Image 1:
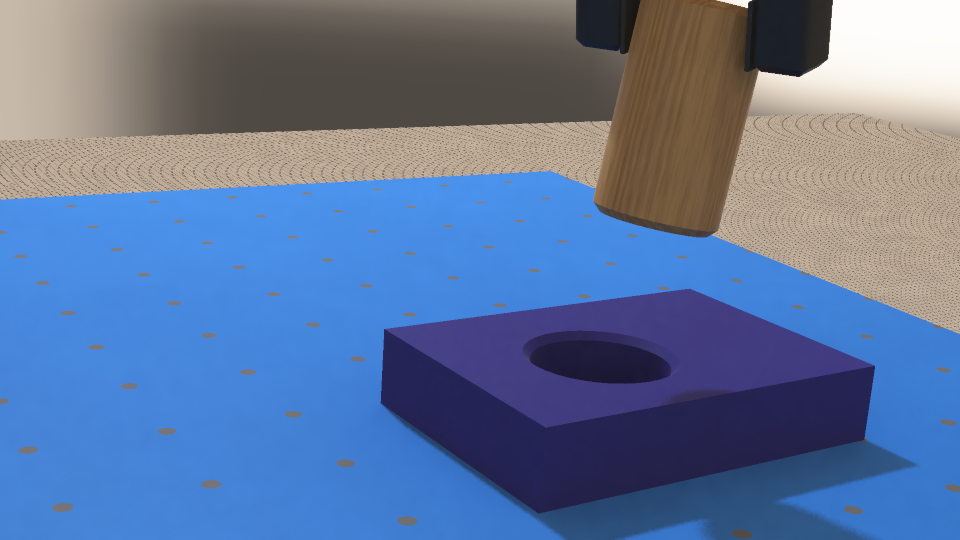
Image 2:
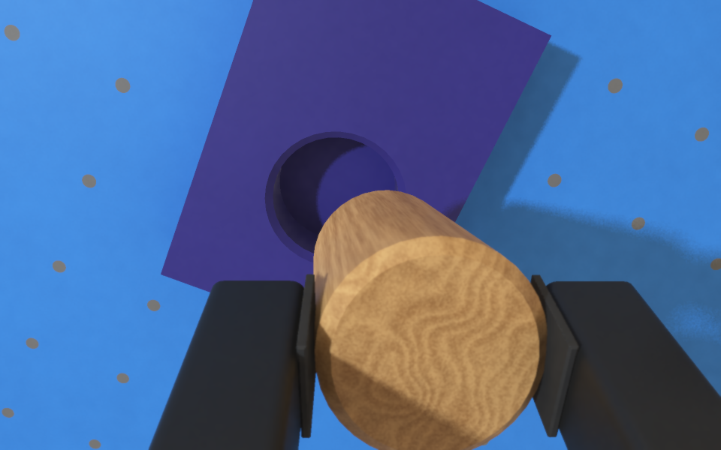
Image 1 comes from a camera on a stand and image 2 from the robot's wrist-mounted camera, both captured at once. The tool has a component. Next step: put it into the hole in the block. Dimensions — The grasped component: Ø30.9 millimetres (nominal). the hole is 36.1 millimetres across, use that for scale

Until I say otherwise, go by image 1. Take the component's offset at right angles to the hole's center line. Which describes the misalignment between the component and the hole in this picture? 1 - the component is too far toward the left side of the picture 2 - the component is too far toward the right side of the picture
2
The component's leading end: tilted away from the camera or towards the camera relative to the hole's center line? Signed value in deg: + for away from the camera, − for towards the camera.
-7
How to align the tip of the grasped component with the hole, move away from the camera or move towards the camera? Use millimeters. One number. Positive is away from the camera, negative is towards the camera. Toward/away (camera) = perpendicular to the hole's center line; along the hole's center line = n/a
6
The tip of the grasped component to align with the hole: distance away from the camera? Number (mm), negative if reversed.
6
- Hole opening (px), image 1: (601, 355)
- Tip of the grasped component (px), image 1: (653, 223)
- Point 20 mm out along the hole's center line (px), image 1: (608, 280)
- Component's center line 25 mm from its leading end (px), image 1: (678, 121)
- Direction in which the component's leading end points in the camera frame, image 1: [-0.22, 0.96, 0.17]
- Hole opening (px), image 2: (335, 201)
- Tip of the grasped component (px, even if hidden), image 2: (383, 258)
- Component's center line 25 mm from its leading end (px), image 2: (401, 291)
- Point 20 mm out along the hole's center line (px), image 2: (333, 226)
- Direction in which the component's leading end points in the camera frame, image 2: [-0.09, -0.18, 0.98]
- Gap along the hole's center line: 37 mm
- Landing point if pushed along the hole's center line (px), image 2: (376, 206)
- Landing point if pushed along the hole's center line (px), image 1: (638, 368)
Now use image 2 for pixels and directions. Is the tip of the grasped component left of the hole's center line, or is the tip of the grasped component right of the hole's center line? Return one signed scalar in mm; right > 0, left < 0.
11
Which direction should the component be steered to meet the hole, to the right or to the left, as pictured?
It should be steered to the left.
